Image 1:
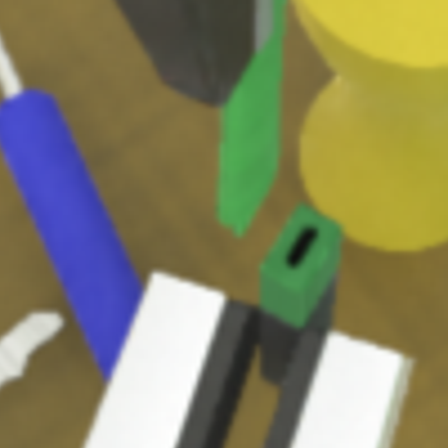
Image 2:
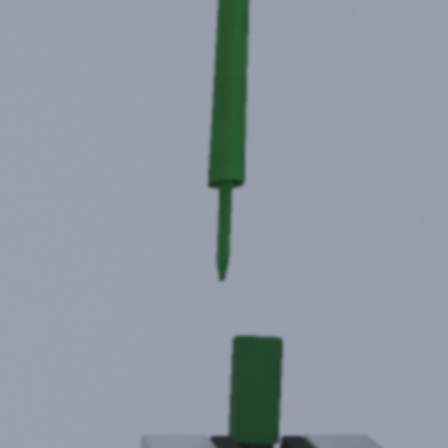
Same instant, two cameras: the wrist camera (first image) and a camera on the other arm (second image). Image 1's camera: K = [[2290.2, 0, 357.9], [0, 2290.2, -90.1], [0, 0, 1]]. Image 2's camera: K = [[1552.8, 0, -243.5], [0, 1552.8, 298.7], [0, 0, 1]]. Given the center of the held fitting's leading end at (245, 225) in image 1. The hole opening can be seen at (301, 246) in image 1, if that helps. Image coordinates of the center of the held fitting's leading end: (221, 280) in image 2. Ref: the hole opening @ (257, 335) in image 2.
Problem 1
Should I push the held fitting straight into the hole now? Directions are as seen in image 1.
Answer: No. Swing the held fitting's rear end 2° toward the viewer, pivoting on its tip. Roll it 3° clockwise, as seen from its rear end. Move the held fitting 0.0048 m to the right. Then slide it straight in.
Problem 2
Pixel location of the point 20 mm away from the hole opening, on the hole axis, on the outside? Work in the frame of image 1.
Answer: (305, 170)
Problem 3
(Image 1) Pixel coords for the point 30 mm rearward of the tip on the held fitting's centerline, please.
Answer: (252, 84)
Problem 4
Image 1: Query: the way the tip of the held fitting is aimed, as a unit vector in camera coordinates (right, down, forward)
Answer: [-0.06, 0.46, 0.88]
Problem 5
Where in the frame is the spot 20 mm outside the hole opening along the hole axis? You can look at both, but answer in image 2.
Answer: (265, 150)
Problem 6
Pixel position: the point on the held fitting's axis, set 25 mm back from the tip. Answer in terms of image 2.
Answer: (231, 49)
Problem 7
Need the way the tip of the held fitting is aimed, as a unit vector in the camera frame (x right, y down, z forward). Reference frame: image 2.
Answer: [-0.06, 1.00, -0.06]
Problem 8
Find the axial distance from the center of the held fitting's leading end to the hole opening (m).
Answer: 0.0057 m
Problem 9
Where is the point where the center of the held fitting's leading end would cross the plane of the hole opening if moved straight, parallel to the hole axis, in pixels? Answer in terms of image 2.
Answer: (219, 333)
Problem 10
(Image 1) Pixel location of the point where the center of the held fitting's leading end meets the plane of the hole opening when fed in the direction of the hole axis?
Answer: (245, 245)
